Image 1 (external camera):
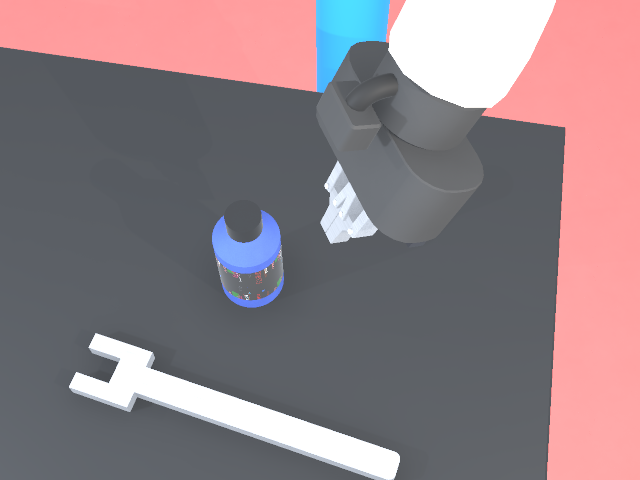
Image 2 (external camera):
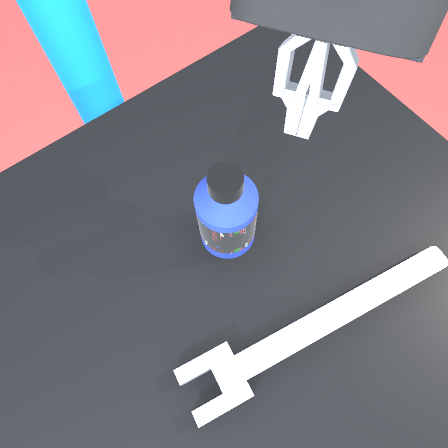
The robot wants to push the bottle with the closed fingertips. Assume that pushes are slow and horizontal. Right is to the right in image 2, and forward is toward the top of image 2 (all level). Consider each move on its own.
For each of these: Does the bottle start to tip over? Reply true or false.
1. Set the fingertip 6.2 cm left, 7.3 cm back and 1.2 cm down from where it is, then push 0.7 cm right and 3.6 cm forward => true
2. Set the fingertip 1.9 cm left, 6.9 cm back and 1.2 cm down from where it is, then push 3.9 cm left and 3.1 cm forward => true
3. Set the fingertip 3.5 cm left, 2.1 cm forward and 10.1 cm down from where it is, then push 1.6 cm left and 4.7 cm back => false
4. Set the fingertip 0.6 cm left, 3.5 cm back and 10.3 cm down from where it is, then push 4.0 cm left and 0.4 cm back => false
